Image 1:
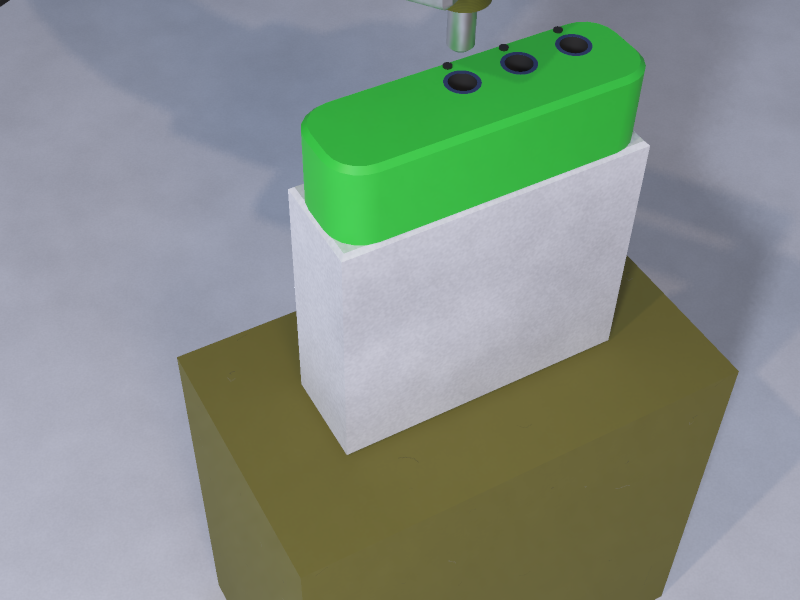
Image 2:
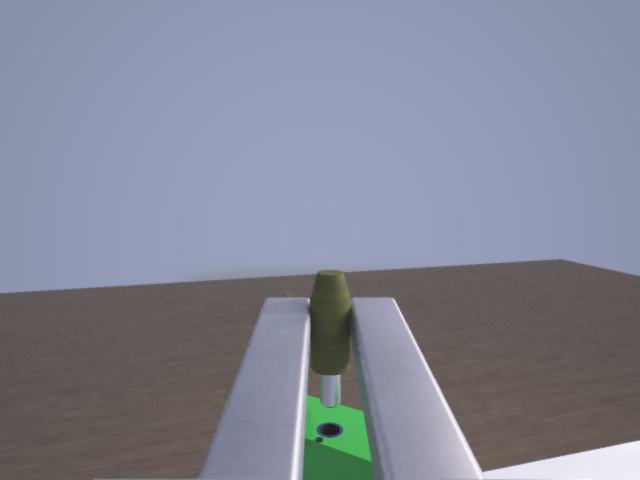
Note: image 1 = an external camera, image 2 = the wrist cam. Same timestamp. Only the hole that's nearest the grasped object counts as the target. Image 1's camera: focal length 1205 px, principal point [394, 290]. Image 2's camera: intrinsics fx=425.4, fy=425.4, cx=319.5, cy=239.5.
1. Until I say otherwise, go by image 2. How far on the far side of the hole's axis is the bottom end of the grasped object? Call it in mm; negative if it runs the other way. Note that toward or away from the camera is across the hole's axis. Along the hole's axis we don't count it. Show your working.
Image 2: lower end at [330, 404], hole at [329, 429]
Image 1: lower end at [460, 46], hole at [462, 82]
Let g be the gap along the axis, d the offset away from image 2's camera, and s the offset to the right in image 2
s ≈ 0.2 mm
In image 2 it looks 6.4 mm out along the axis: 0.85 g + 0.53 d = 6.4
In image 1 it looks -0.9 mm across the axis (right is positive): 0.89 d - 0.46 s = -0.9
Solving: g = 8.1 mm, d = -0.9 mm
So: -0.9
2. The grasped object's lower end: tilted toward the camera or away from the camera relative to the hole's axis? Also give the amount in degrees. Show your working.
If it were straight, the grasped object would be seen about 61° from end-on
It's seen about 61° from end-on
Its rear end leans 61 - 61 = 0°
So: 0°
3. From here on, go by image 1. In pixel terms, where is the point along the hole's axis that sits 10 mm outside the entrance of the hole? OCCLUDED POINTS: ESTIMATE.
[465, 39]
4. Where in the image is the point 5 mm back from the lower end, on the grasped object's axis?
[461, 24]
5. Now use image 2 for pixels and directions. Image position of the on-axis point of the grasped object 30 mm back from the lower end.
[330, 299]
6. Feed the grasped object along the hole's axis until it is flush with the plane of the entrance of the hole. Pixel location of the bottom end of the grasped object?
[330, 431]
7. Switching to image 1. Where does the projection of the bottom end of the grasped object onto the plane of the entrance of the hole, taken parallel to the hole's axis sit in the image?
[458, 81]
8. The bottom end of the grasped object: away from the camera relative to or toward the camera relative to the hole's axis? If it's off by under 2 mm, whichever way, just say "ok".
ok
